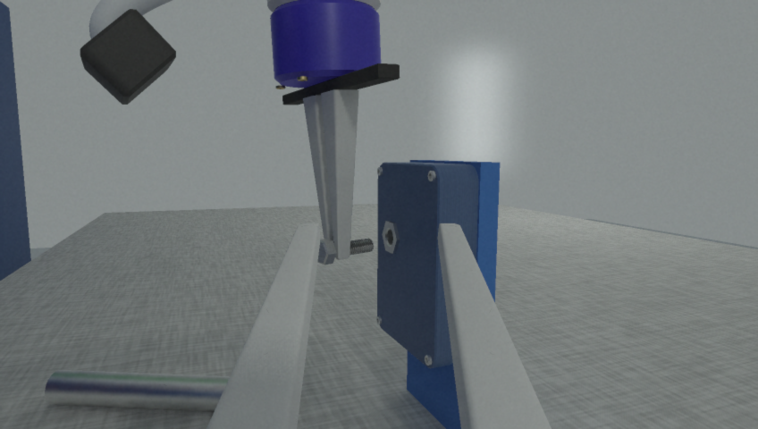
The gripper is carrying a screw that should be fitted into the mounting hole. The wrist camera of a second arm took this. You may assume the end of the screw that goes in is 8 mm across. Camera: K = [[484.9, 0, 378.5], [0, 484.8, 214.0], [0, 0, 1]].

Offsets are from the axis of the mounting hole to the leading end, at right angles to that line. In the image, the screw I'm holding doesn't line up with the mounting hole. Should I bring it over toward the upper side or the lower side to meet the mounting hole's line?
upper
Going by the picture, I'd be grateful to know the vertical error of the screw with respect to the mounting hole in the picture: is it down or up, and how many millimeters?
Down, 3.7 mm
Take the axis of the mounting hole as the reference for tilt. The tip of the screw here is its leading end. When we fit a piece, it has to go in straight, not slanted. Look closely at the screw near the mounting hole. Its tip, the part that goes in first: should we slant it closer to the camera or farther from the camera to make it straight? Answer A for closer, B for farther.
A
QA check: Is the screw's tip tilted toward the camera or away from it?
The tip is tilted 16.0° away from the camera.
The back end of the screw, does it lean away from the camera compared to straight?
No
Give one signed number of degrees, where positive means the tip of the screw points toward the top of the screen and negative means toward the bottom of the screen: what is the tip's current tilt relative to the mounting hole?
3.1
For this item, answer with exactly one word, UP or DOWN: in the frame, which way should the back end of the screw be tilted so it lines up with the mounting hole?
UP
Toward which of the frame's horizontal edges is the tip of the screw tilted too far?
Toward the top edge
